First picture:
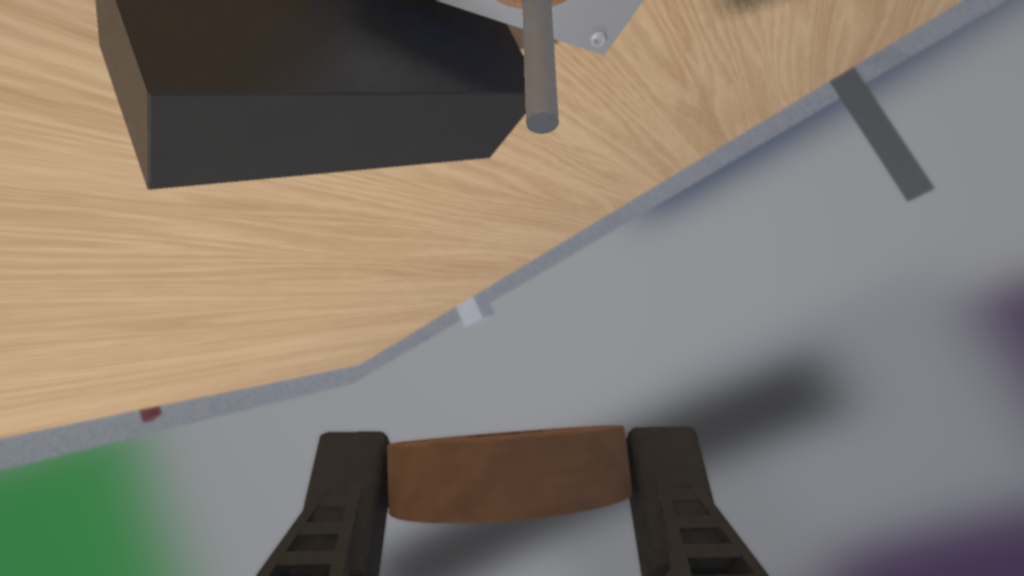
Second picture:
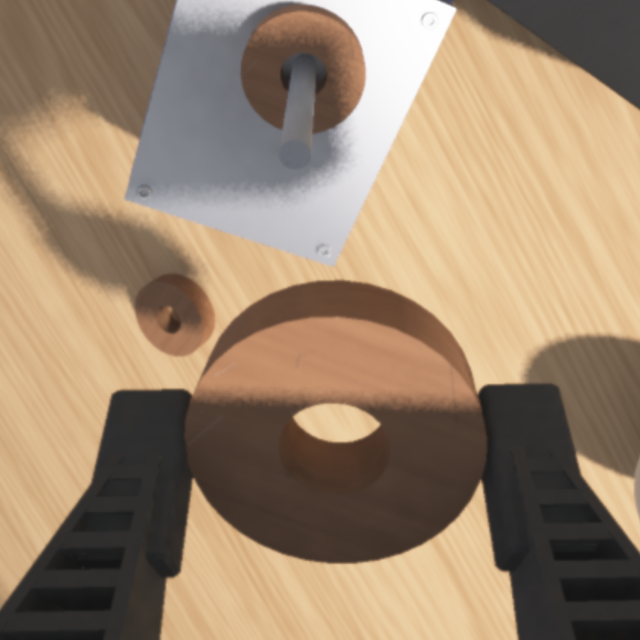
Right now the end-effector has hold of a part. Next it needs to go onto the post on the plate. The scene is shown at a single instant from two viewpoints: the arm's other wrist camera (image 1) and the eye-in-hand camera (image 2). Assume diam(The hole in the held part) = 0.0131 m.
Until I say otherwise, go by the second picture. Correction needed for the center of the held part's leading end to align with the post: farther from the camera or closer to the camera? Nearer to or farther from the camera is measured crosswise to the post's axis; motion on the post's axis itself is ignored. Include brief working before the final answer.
The second picture: leading end at (338, 401), post at (295, 154)
The first picture: leading end at (506, 433), post at (542, 123)
Let g be the gap along the axis, d the offset away from the second picture's camera, and s the offset to the right in the second picture
s ≈ 8.5 mm
In the second picture it looks 30.9 mm out along the axis: 0.42 g + 0.91 d - 0.07 s = 30.9
In the first picture it looks 44.5 mm out along the axis: 0.77 g - 0.63 d - 0.09 s = 44.5
Solving: g = 63.2 mm, d = 5.4 mm
Final answer: Closer
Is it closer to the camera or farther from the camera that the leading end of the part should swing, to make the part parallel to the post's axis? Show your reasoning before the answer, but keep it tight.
Leading end at (338, 401)
10 mm back along its center line: (333, 454)
If it were straight, that would be at (339, 464)
The difference has a component of 9.3 px closer to the camera
At about 5.91 px/mm, that's 9.3 / 5.91 = 1.6 mm
Its rear end leans asin(1.6 / 10) = 9° that way, so its leading end points farther from the camera
Final answer: Closer
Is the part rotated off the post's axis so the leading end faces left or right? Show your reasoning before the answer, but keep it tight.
Leading end at (338, 401)
10 mm back along its center line: (333, 454)
If it were straight, that would be at (339, 464)
The difference has a component of 6.2 px left
At about 8.62 px/mm, that's 6.2 / 8.62 = 0.7 mm
Its rear end leans asin(0.7 / 10) = 4° that way, so its leading end points right
Final answer: Right
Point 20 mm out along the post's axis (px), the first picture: (546, 206)
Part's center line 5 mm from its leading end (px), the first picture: (508, 468)
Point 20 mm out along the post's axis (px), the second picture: (290, 200)
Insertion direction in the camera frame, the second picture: [-0.02, -0.50, 0.87]
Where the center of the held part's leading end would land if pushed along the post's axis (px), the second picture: (334, 181)
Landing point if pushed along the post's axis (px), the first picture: (502, 102)
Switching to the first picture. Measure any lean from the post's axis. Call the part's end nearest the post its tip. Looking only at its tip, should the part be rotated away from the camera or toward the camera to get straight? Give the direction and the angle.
Away from the camera, 10°
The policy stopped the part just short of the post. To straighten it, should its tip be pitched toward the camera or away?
Its tip should be pitched away from the camera.
